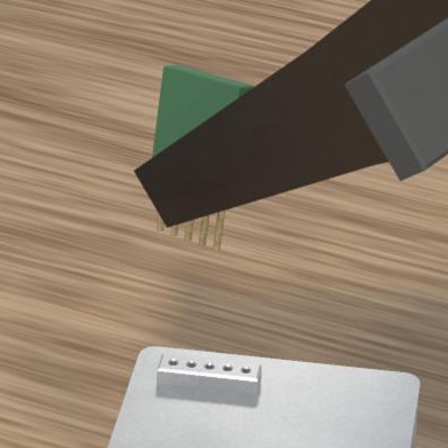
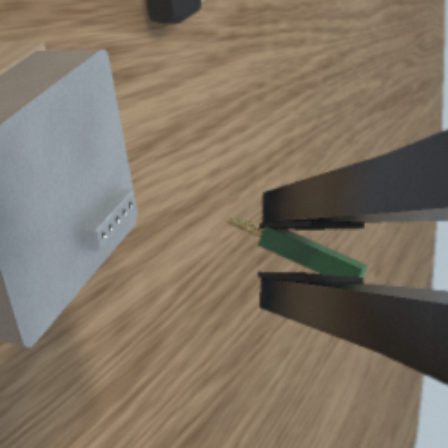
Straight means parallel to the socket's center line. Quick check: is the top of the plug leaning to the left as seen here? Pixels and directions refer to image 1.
No.
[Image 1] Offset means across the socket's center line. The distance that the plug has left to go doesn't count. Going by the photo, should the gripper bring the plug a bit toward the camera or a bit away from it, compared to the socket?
A bit toward the camera, 0.6 mm.
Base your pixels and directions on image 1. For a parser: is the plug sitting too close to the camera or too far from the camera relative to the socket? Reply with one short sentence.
It is too far from the camera.
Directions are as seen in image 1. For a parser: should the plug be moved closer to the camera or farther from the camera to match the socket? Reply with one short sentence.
It should be moved closer to the camera.
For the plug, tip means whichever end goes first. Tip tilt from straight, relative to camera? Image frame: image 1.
18.0° toward the camera.
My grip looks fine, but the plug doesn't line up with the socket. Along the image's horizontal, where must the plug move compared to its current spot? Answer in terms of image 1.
To the right of it.
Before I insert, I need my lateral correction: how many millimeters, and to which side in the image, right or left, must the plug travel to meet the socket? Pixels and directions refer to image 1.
4.5 mm, right
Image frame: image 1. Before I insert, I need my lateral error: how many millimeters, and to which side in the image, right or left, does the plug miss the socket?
4.5 mm, left
